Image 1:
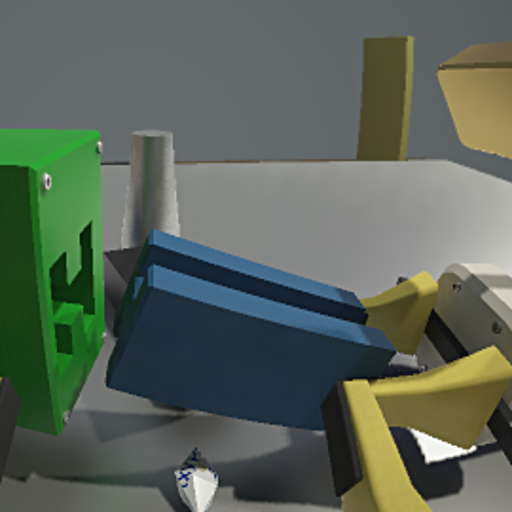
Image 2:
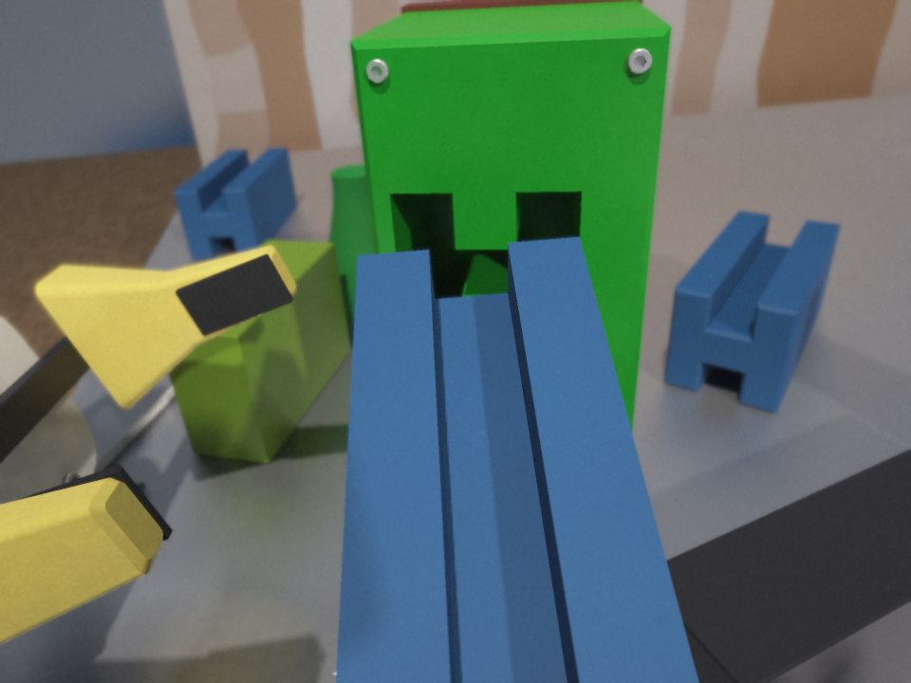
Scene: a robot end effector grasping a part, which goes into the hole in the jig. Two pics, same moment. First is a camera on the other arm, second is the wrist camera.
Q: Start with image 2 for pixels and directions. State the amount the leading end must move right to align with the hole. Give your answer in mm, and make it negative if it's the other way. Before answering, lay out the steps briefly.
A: Leading end at (472, 316), hole at (486, 280)
Gap along the axis ≈ 18.4 mm
Pushed straight in, it lands at (480, 277)
Its miss has a component of 6.4 px left
Scale that way ≈ 4.41 px/mm
Offset = 6.4 / 4.41 = 1.5 mm
Answer: +1.5
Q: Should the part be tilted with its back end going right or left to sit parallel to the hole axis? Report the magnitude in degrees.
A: 13 degrees left
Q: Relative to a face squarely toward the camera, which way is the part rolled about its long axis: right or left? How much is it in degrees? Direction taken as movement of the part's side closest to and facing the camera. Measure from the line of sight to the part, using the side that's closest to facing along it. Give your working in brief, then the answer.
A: Across its leading end, its midline runs from (379, 324) to (564, 308)
Square to the camera, that would run from (380, 325) to (565, 306)
So it's rolled about 2° right
Answer: 2 degrees right
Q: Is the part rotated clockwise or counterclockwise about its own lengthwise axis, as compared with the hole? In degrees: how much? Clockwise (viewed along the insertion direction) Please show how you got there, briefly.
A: Across its leading end, its midline runs from (379, 324) to (564, 308)
Matched to the hole, that would run from (380, 324) to (564, 308)
So it's rolled about 0°
Answer: 0 degrees
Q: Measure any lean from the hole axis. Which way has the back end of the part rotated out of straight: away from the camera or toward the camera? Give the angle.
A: Away from the camera, 17°
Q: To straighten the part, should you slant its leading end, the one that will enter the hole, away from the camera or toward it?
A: away
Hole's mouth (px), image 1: (76, 296)
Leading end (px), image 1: (128, 303)
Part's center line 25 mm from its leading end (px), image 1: (198, 324)
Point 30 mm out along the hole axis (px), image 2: (473, 347)
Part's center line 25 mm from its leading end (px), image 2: (482, 418)
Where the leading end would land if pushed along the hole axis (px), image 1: (74, 297)
